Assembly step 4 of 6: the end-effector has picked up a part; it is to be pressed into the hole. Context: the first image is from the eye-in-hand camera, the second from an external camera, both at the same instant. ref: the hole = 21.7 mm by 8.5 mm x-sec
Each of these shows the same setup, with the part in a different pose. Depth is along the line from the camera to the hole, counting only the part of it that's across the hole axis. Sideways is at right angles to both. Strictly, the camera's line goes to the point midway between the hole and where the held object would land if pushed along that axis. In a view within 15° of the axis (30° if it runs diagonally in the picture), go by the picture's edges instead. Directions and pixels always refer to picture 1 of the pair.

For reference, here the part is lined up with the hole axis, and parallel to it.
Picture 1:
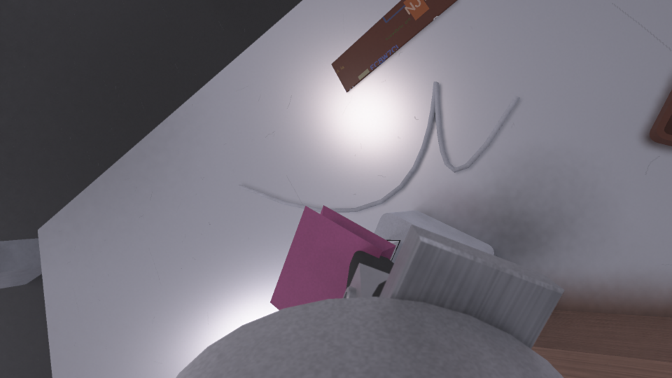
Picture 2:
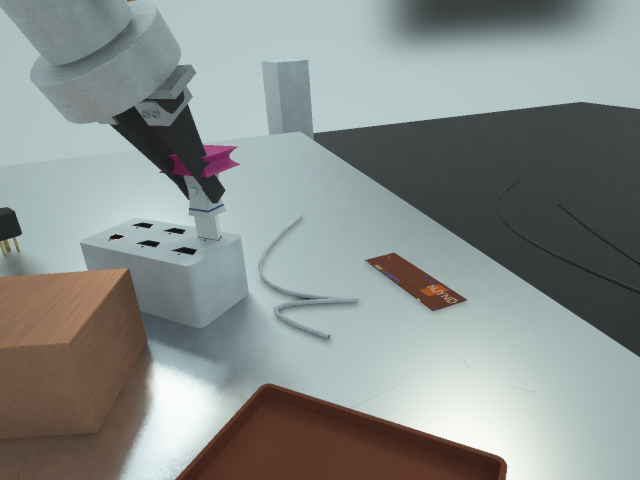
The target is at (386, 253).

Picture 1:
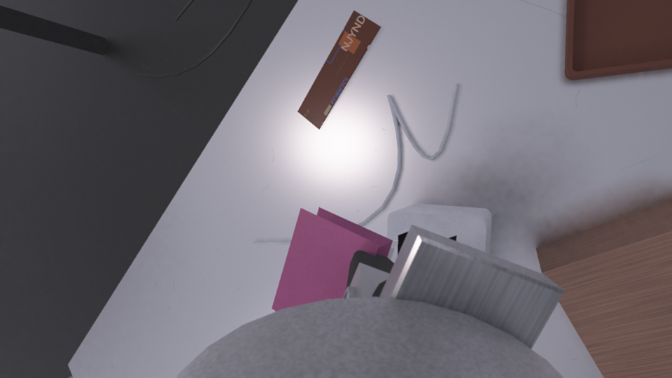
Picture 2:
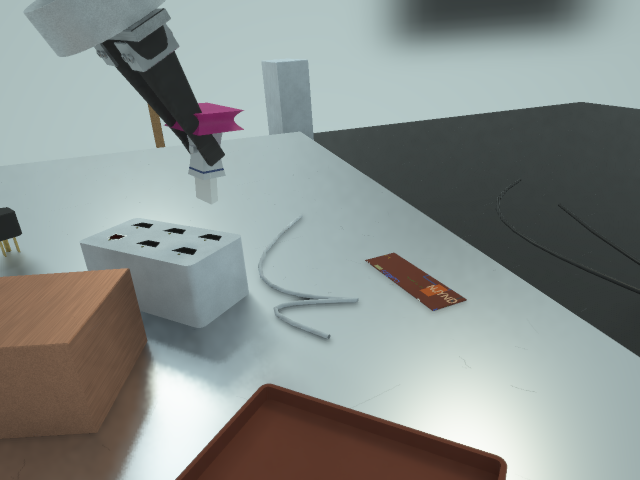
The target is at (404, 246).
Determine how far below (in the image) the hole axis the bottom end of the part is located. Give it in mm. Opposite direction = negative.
-1.9

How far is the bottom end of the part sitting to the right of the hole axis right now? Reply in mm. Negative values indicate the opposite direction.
-1.2

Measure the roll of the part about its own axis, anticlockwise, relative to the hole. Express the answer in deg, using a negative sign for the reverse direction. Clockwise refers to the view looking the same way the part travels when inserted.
-16

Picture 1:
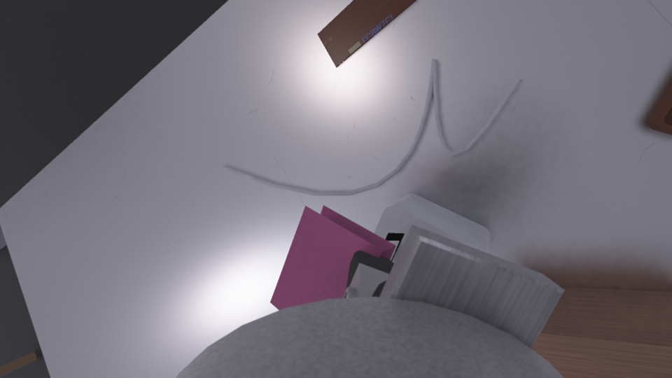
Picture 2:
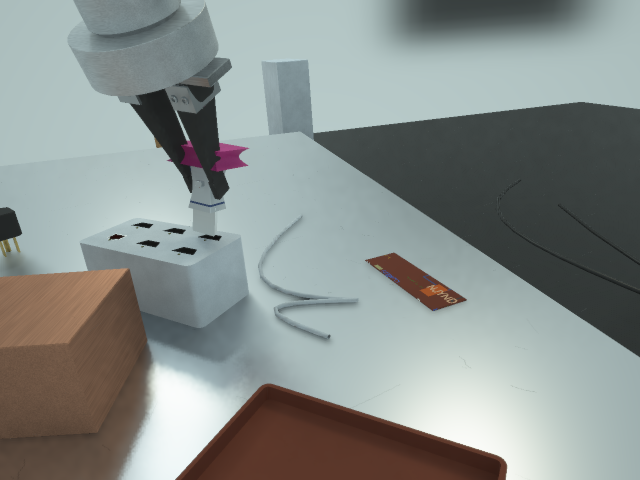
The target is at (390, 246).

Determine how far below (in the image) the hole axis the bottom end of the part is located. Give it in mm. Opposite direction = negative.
+3.6

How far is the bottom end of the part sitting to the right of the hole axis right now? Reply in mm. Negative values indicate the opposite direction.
-1.2

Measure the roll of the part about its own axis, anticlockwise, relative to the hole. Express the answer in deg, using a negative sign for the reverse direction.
+2

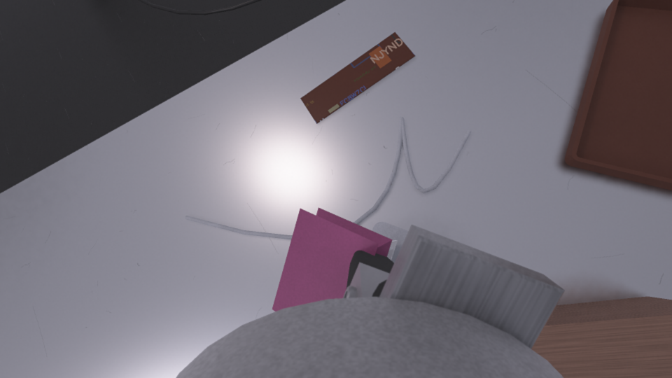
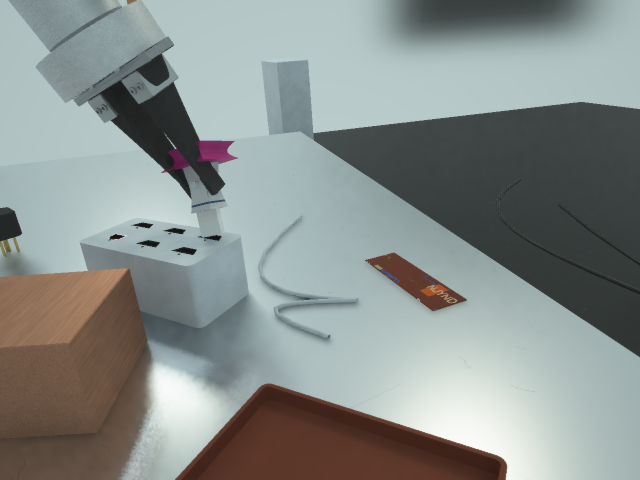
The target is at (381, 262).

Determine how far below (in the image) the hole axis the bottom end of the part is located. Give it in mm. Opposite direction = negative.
-4.2

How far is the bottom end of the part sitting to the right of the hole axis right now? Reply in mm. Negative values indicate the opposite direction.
+3.0

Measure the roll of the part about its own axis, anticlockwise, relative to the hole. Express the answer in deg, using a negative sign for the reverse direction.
-1

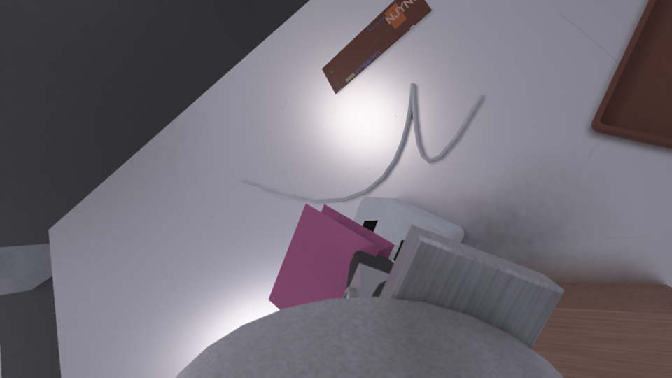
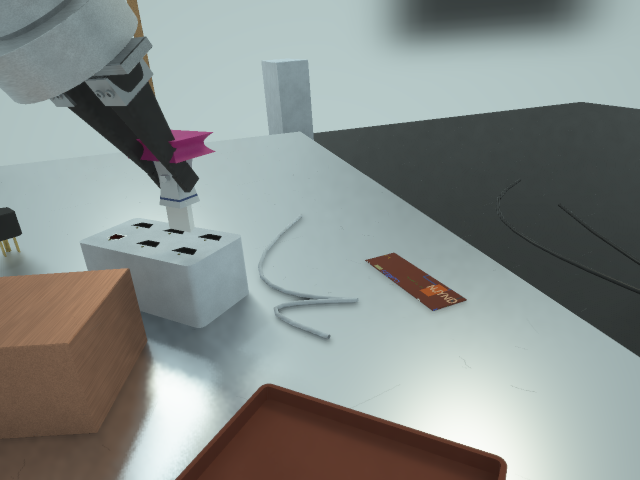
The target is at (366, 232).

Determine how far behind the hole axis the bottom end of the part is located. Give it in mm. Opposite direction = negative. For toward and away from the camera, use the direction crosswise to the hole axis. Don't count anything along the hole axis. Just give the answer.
-16.5

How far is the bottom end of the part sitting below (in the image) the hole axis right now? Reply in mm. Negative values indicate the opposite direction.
+16.2

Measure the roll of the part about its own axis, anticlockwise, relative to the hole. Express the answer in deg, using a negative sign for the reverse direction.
-1

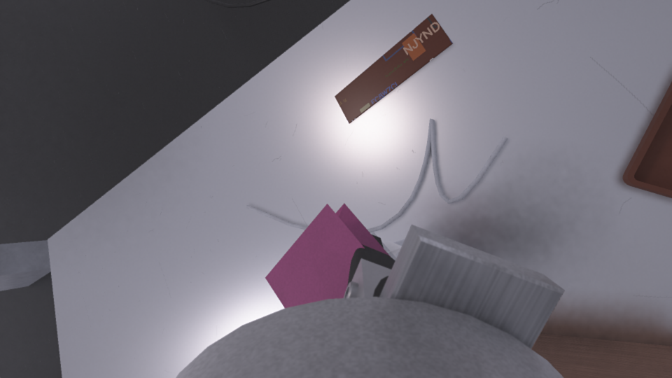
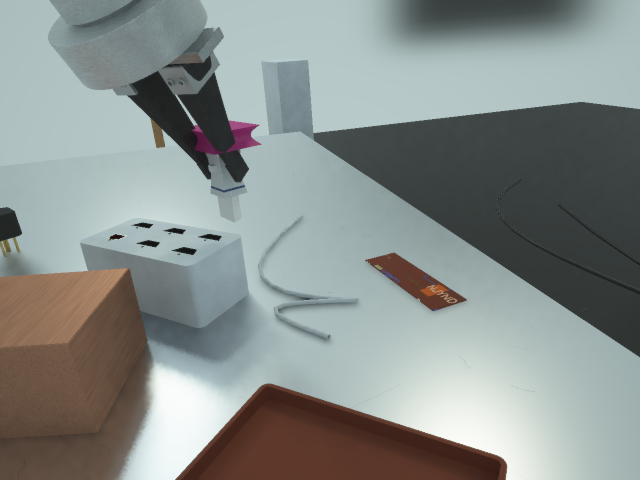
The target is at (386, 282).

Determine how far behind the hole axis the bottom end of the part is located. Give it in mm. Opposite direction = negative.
-16.4

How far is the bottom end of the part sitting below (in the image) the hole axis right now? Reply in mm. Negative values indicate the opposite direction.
-14.2

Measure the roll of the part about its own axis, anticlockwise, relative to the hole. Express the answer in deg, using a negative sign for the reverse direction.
-20
